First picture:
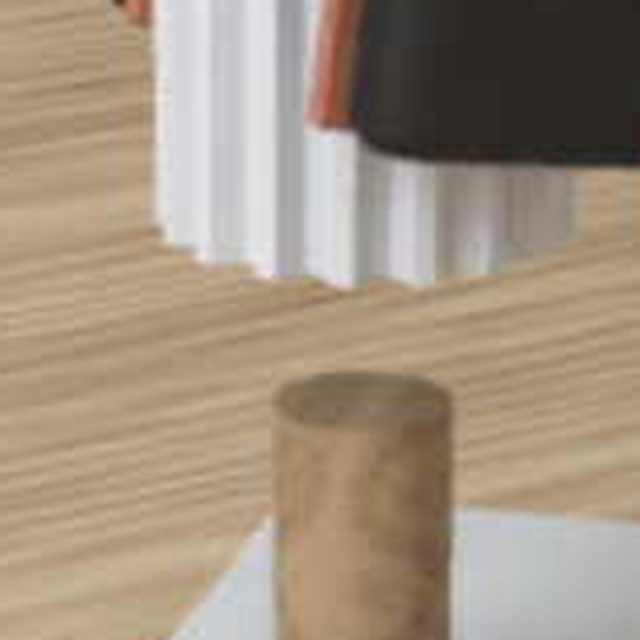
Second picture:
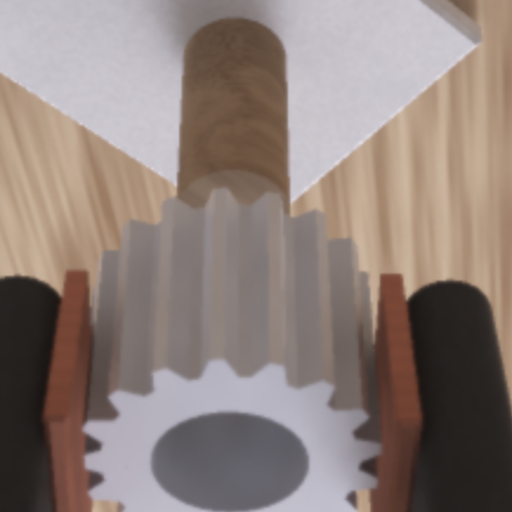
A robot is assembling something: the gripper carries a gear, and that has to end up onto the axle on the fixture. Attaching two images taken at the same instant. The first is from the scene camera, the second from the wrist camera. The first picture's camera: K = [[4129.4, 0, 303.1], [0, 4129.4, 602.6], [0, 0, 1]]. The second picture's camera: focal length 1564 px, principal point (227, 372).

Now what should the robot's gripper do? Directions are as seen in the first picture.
It's lined up and straight, so slide it straight on.
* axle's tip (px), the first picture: (363, 400)
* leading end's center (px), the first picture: (368, 223)
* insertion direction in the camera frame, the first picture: [0.00, 0.93, 0.37]
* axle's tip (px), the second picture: (233, 214)
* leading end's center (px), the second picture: (231, 293)
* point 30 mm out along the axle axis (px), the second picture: (230, 450)
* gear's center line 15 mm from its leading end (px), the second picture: (230, 414)
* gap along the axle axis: 11.3 mm
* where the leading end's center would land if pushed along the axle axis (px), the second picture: (232, 211)
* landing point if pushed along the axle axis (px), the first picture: (367, 399)
